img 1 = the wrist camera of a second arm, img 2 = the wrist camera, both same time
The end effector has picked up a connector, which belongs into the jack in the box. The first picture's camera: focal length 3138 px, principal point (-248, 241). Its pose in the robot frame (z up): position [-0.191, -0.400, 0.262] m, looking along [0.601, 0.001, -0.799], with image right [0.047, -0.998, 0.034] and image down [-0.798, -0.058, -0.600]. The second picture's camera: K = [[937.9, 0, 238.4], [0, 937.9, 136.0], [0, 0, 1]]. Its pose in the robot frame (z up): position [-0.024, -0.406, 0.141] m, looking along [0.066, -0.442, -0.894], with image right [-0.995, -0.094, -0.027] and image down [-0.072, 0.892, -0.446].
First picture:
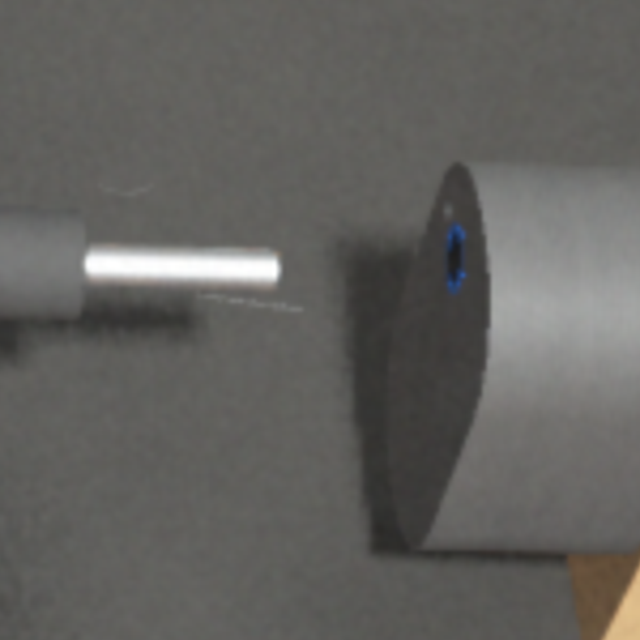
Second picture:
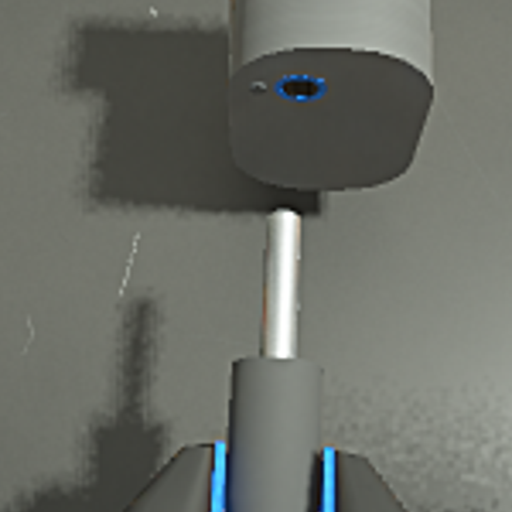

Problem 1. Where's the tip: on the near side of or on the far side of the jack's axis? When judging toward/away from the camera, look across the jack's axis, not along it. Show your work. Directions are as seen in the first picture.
The first picture: tip at (279, 271), jack at (454, 258)
The second picture: tip at (284, 214), jack at (300, 88)
Let g be the gap along the axis, d the offset away from the first picture's camera, and s the offset downward in the first picture
s ≈ 1.6 mm
In the first picture it looks 15.2 mm out along the axis: 0.97 g + 0.24 d = 15.2
In the second picture it looks -1.4 mm across the axis (right is positive): -0.61 d + 0.79 s = -1.4
Solving: g = 14.6 mm, d = 4.4 mm
Answer: Far side

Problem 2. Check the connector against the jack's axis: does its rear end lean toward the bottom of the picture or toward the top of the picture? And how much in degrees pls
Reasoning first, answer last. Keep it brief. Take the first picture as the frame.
Tip at (279, 271)
20 mm back along its center line: (56, 264)
If it were straight, that would be at (56, 264)
The difference has a component of 0.5 px toward the bottom of the picture
At about 11.21 px/mm, that's 0.5 / 11.21 = 0.0 mm
Its rear end leans asin(0.0 / 20) = 0° that way
Answer: 0 degrees
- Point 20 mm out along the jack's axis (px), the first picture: (228, 251)
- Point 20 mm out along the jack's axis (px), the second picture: (295, 245)
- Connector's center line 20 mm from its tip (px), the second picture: (276, 385)
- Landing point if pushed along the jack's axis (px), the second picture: (288, 105)
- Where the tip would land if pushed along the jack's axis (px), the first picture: (442, 276)

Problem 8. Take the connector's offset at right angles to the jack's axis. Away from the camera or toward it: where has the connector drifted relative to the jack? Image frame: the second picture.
Away from it

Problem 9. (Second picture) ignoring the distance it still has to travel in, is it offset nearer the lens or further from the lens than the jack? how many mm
further from the lens, 4.5 mm

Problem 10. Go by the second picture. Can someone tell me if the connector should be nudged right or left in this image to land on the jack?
It should be nudged right.

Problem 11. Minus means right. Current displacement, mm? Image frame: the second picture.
1.4 mm
